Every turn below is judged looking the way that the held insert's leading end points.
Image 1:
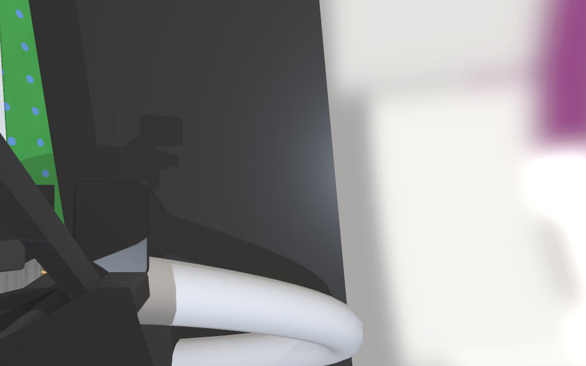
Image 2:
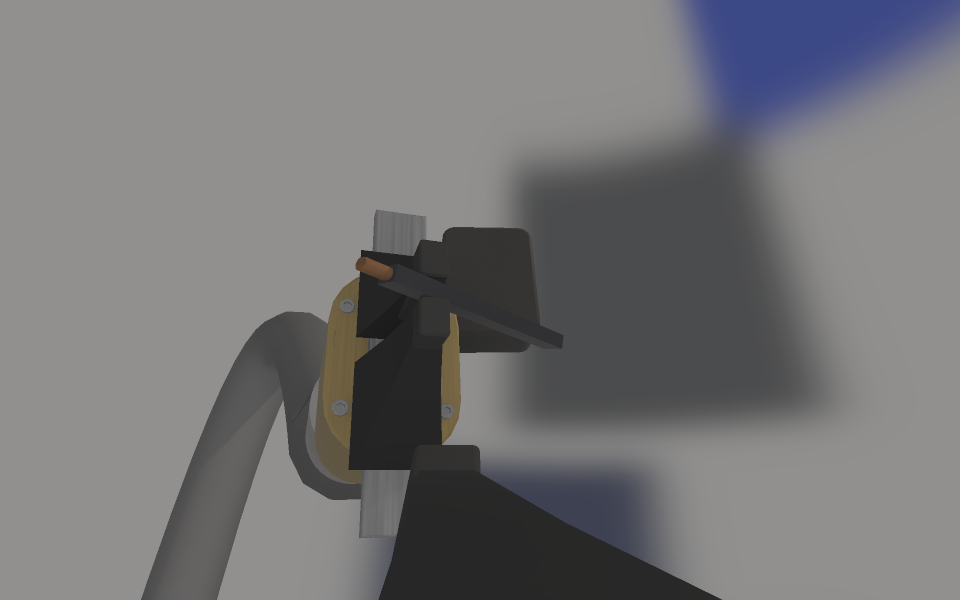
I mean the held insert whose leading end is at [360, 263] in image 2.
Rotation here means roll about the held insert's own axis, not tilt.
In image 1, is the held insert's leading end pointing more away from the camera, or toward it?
away
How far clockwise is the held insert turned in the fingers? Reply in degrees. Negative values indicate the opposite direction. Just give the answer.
-15
